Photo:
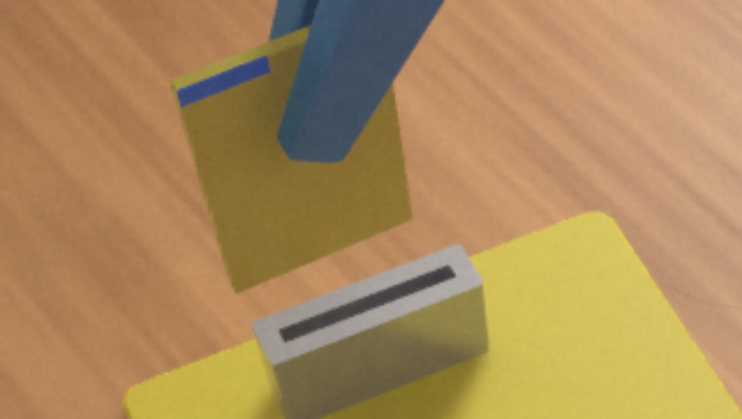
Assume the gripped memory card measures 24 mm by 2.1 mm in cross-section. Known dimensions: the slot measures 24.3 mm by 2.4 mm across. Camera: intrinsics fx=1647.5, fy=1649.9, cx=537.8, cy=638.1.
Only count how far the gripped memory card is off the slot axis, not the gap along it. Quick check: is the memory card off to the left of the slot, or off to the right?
It's off to the left.
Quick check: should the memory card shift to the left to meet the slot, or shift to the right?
It should shift to the right.
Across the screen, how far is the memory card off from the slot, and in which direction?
4 mm to the left
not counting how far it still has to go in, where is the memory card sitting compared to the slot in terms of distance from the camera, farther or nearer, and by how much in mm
nearer, 1 mm
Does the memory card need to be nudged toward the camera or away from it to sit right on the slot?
Away from it
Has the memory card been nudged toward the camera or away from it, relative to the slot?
Toward it
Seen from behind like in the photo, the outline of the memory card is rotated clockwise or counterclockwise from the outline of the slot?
counterclockwise
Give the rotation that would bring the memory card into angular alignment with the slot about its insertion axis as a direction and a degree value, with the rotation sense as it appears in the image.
clockwise 3 deg
